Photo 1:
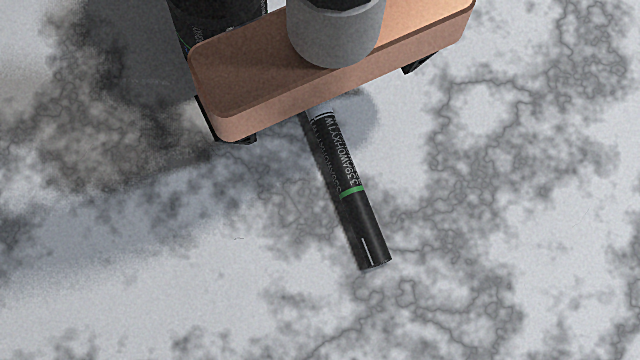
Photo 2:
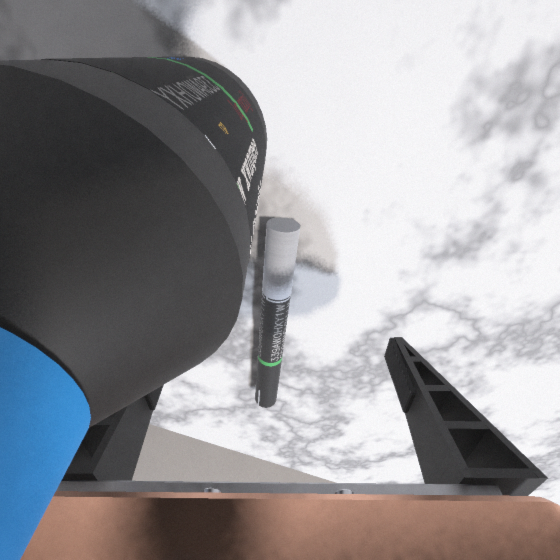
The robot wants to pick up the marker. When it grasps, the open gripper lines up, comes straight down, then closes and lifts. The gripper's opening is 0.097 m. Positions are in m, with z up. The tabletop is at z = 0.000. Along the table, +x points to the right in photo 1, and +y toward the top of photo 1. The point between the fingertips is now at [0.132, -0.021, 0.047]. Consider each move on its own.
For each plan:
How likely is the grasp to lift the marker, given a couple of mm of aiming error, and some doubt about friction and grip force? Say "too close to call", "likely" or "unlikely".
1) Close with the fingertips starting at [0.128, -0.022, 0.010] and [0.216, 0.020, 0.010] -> unlikely
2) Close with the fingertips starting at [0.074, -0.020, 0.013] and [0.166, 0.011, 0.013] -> too close to call
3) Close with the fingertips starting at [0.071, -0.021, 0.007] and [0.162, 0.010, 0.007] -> likely
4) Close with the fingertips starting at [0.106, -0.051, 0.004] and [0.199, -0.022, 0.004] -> likely
